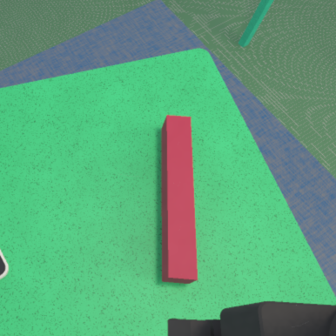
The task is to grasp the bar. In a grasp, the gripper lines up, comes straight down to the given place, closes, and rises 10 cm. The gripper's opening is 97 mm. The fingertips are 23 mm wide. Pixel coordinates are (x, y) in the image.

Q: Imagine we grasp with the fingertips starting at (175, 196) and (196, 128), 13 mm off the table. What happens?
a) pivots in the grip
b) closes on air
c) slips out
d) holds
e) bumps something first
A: e
